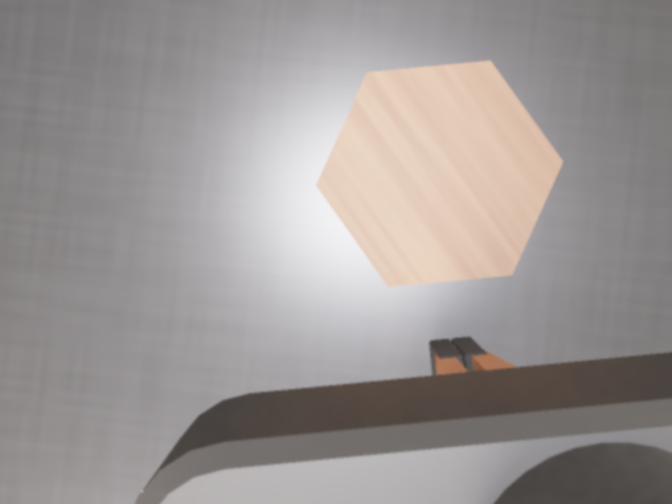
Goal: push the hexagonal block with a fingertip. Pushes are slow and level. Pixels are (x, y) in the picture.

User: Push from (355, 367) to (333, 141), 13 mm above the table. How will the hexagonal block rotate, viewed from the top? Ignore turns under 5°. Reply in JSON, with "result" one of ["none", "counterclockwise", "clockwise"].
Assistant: {"result": "clockwise"}
